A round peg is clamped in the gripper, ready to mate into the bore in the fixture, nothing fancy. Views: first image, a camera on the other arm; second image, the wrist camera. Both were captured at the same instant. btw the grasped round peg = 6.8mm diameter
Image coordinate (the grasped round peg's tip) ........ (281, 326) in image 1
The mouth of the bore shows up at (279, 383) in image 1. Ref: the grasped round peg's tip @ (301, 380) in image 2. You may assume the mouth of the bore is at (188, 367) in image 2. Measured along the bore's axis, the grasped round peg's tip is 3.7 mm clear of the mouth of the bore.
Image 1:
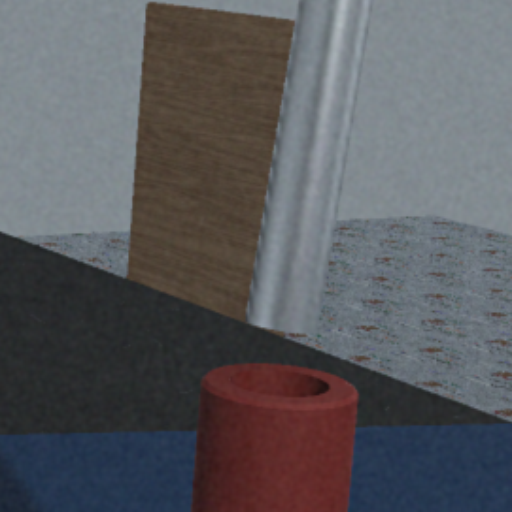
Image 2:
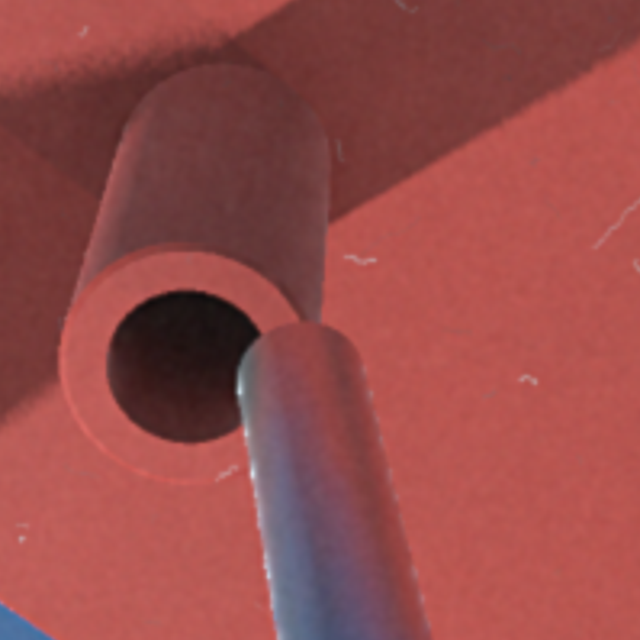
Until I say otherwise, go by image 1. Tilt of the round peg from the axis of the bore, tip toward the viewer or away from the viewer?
toward
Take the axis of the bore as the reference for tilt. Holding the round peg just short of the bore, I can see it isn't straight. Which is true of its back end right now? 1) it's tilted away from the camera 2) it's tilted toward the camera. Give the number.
1
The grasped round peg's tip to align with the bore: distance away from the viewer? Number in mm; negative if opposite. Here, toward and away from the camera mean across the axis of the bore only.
-6.3
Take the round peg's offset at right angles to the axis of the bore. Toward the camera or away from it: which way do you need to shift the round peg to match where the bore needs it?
Toward
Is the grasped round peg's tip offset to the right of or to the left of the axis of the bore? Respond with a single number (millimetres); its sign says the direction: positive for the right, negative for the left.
-0.3
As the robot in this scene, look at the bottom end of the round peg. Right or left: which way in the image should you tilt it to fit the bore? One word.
right
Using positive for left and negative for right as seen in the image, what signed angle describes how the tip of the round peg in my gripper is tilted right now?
5°
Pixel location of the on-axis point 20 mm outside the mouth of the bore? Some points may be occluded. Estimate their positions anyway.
(298, 161)
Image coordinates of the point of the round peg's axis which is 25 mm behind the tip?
(326, 59)
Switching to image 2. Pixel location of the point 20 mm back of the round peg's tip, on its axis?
(339, 568)
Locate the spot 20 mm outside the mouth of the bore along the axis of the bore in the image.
(160, 521)
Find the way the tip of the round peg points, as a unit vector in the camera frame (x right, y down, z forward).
[-0.10, -0.40, 0.91]
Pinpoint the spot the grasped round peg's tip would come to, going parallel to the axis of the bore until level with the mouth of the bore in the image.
(303, 355)
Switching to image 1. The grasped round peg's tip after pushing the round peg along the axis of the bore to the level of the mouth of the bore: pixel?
(277, 365)
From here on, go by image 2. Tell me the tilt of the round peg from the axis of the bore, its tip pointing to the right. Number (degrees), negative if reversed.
-7
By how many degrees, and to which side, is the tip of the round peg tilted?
7° to the left
